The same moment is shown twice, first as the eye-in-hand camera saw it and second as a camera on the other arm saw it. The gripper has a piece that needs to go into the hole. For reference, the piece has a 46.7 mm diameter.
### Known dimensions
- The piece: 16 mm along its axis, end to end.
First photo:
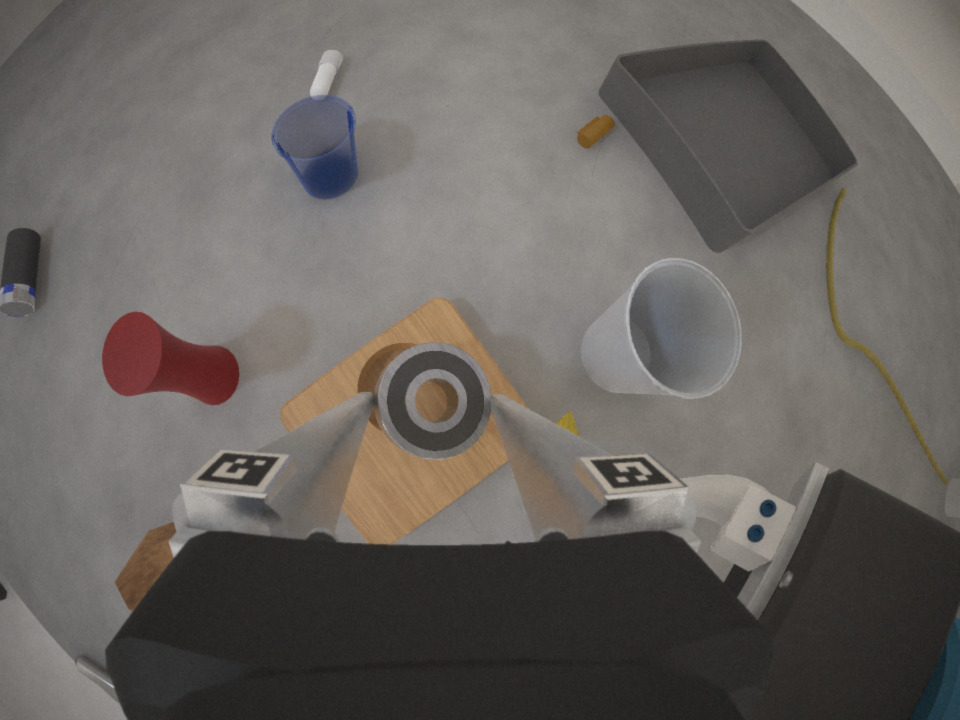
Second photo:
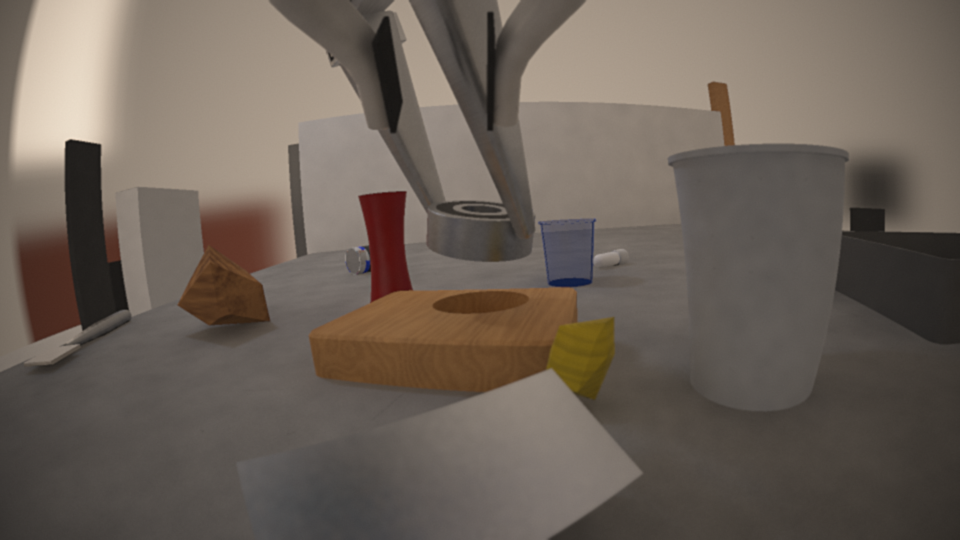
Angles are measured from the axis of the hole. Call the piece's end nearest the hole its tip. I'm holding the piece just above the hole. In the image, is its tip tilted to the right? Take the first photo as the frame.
No
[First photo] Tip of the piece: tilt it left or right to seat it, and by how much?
Right by 13°
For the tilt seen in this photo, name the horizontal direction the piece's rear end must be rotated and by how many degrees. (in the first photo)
Left, 13°
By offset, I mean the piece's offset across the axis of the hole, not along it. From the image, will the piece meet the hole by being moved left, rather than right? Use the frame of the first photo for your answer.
Yes
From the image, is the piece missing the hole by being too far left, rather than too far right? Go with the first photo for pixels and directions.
No
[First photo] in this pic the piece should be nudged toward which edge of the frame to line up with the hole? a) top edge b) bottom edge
a
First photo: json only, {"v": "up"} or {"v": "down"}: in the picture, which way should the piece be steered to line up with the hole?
{"v": "up"}
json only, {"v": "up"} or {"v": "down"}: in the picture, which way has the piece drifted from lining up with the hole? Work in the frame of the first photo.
{"v": "down"}
